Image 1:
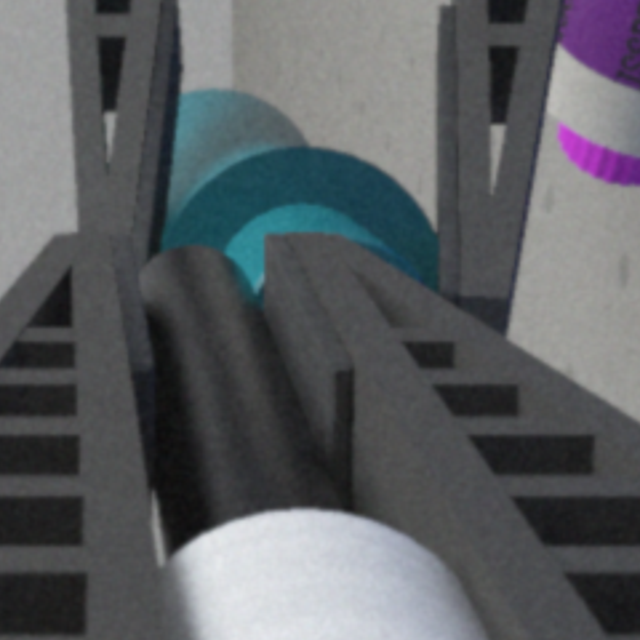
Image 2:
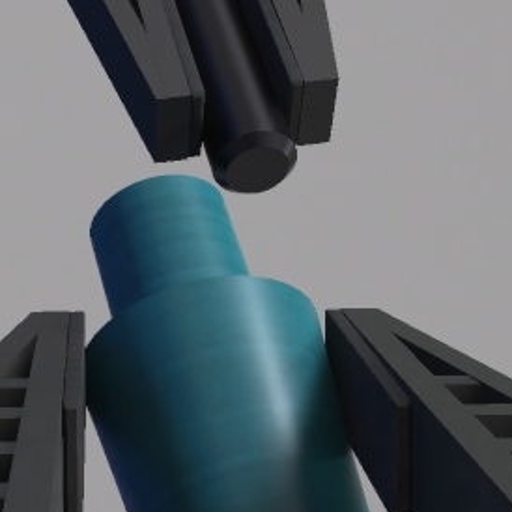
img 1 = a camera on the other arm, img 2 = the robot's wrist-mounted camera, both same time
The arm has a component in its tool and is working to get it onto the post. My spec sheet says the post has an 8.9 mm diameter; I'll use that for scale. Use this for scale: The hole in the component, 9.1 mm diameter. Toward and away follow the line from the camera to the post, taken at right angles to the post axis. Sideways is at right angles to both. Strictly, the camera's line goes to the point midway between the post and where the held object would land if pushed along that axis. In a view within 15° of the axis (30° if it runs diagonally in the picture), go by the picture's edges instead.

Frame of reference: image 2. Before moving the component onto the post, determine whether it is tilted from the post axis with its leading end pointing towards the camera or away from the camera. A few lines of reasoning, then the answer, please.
If it were straight, the component would be seen about 48° from end-on
It's seen about 52° from end-on
Its back end leans 52 - 48 = 4° away from the camera, so its leading end points towards the camera
Final answer: Towards
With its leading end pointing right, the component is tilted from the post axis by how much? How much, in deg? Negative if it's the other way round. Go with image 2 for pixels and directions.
-2
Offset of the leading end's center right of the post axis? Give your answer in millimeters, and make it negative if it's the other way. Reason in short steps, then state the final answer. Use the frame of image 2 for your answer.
Leading end at [156, 219], post at [257, 170]
Gap along the axis ≈ 2.4 mm
Pushed straight on, it lands at [152, 202]
Its miss has a component of 109.9 px left
Scale that way ≈ 9.9 px/mm
Offset = 109.9 / 9.9 = 11.1 mm
Final answer: -11.1
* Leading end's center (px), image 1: [340, 334]
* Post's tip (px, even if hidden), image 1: [190, 304]
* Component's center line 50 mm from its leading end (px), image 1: [243, 229]
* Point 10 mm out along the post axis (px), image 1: [181, 271]
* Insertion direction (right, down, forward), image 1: [0.00, 0.10, -1.00]
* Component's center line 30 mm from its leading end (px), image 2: [239, 482]
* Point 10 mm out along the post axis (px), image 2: [283, 243]
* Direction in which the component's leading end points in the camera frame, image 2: [-0.19, -0.71, 0.68]
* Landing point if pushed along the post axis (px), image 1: [345, 343]
